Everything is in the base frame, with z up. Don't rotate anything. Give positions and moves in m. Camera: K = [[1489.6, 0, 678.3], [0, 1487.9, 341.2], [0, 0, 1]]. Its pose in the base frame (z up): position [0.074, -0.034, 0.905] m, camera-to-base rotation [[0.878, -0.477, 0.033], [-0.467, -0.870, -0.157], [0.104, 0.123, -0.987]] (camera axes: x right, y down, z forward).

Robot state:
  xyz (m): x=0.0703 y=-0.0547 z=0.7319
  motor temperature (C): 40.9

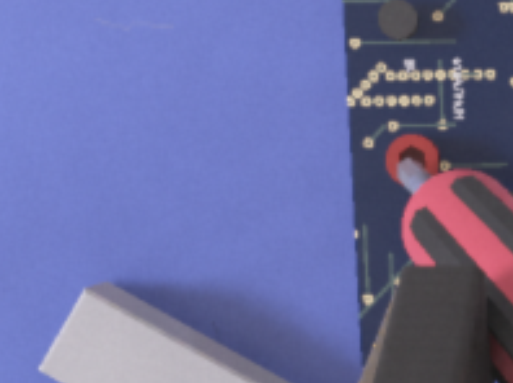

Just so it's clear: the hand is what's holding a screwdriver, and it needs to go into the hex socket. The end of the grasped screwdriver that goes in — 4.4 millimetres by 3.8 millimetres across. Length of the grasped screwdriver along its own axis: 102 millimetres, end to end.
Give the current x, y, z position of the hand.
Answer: x=0.0703 y=-0.0547 z=0.7319
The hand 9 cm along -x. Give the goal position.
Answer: x=-0.0197 y=-0.0547 z=0.7319
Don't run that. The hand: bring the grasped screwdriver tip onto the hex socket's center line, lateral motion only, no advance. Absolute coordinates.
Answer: x=0.0714 y=-0.0536 z=0.7319
